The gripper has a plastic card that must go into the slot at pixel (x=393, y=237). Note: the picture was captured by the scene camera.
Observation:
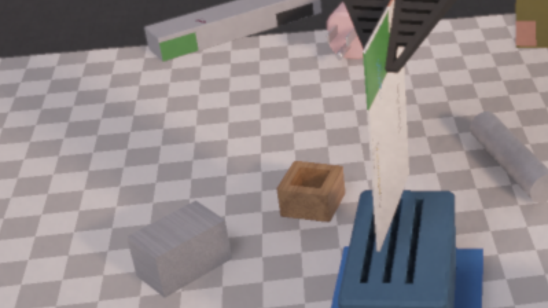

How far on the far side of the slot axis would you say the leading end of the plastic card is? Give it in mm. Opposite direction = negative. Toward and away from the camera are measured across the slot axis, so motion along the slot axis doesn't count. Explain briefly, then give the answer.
Bottom at [394, 210], slot at [393, 237]
Gap along the axis ≈ 9.1 mm
Pushed straight in, it lands at [395, 228]
Its miss has a component of 9.1 px farther from the camera
Scale that way ≈ 1.48 px/mm
Offset = 9.1 / 1.48 = 6.1 mm
Final answer: 6.1
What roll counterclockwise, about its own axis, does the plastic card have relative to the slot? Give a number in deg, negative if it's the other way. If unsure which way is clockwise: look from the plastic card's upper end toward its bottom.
-8
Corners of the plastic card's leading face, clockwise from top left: [406, 175], [408, 175], [380, 249], [378, 249]
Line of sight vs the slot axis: 52°
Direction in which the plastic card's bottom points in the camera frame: [0.02, 0.82, 0.57]
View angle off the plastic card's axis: 54°
